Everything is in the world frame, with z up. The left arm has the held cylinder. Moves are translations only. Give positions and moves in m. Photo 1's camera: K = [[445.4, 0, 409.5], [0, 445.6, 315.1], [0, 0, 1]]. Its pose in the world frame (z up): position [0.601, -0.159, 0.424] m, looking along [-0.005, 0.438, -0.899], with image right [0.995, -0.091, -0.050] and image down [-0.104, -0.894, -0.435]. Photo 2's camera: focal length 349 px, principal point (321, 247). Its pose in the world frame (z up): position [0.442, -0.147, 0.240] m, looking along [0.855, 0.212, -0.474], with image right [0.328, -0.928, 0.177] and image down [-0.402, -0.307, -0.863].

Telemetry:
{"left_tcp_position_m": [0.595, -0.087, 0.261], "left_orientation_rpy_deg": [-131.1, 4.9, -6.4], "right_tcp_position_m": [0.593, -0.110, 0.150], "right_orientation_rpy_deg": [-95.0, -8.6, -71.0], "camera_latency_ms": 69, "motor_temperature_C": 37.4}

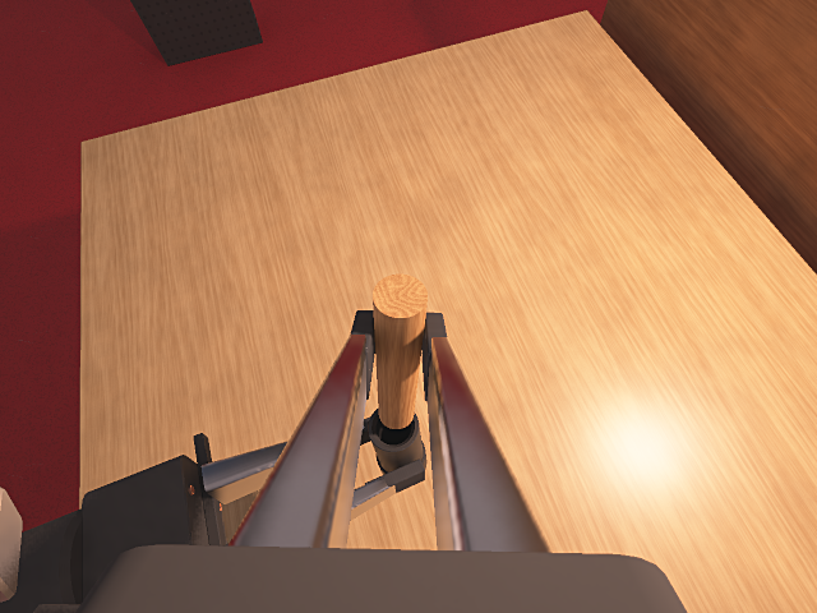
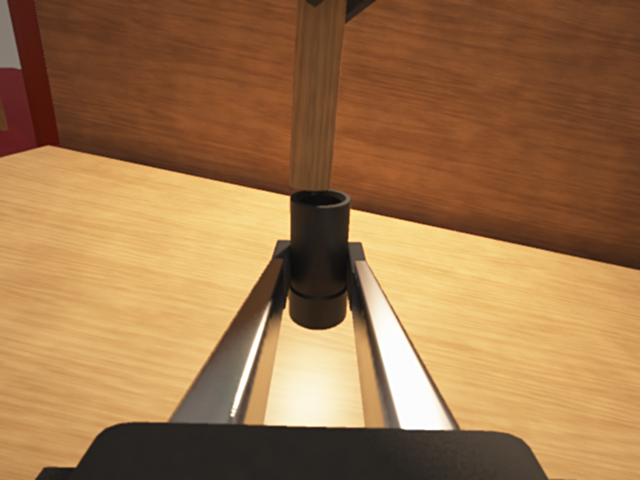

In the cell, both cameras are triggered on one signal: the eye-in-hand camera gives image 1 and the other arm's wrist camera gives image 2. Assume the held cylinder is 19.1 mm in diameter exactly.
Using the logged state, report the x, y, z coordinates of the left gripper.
[0.595, -0.087, 0.261]

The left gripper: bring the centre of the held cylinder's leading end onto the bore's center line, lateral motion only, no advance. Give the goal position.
[0.593, -0.093, 0.262]
